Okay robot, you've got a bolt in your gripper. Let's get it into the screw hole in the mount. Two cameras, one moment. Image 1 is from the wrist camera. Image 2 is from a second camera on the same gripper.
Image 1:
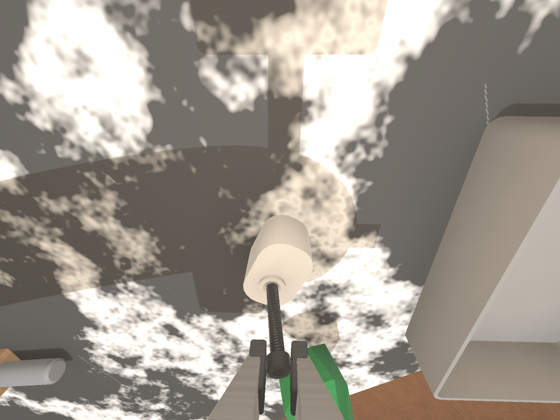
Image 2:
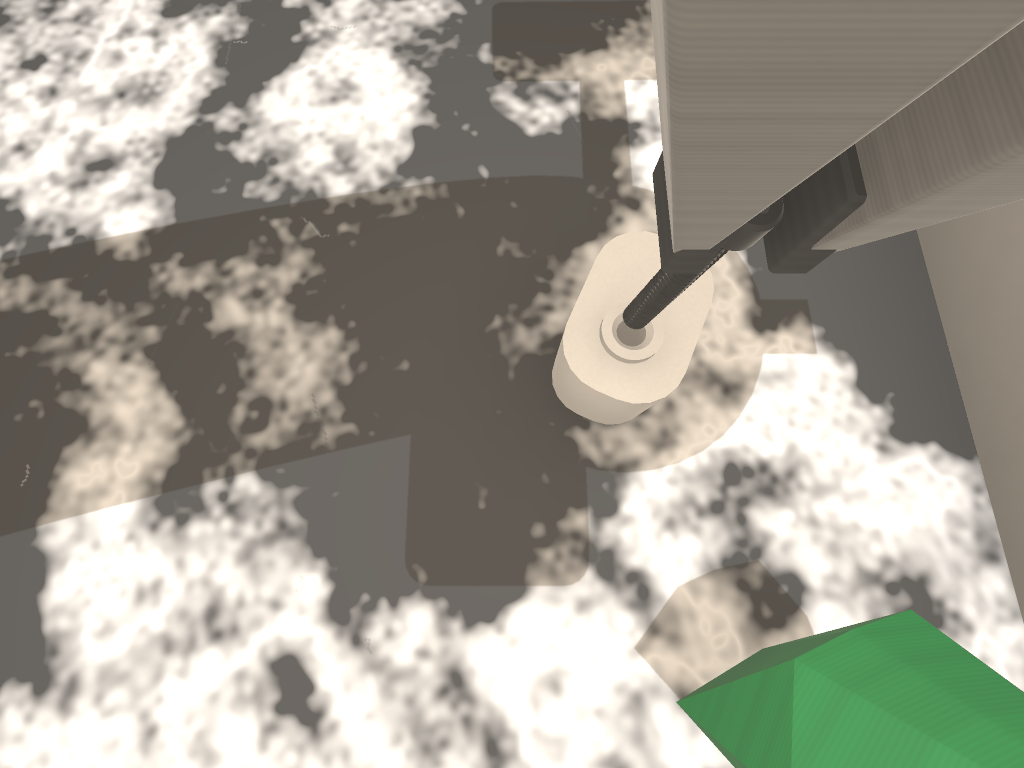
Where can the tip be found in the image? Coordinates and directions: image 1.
(272, 286)

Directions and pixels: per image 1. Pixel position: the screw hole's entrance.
(271, 288)

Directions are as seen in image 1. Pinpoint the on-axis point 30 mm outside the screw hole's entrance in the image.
(268, 342)

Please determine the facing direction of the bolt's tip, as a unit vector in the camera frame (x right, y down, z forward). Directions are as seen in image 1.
[-0.09, -0.48, 0.87]

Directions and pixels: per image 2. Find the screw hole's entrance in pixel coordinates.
(632, 330)

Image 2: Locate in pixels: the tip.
(634, 317)

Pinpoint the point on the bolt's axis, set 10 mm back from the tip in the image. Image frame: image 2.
(653, 298)

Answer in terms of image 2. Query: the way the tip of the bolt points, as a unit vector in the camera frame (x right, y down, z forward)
[-0.11, 0.24, 0.97]

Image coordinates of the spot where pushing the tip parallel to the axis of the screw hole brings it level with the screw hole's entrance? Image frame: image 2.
(633, 320)

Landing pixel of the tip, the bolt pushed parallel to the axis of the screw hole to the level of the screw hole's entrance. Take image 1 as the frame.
(272, 284)

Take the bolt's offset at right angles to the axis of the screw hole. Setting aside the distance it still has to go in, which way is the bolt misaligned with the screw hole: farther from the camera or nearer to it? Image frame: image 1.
Nearer

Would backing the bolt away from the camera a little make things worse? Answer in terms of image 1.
No

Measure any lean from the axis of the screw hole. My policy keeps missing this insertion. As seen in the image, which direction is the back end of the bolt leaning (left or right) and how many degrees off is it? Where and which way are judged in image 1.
Right, 6 degrees

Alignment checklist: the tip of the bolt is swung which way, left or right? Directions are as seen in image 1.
left

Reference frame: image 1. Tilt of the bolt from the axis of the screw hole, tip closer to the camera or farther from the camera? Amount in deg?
0 degrees

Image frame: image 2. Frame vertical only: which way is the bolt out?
Toward the top

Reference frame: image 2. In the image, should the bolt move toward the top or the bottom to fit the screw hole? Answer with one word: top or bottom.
bottom
